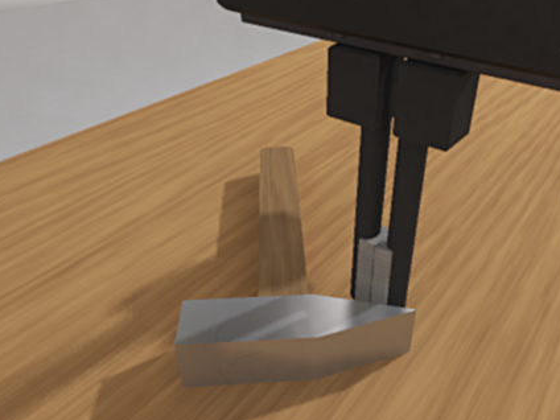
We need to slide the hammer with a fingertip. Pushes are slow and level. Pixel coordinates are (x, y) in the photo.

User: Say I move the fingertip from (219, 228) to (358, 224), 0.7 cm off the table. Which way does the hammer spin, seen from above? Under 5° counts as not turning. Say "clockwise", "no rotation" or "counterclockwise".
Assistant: clockwise
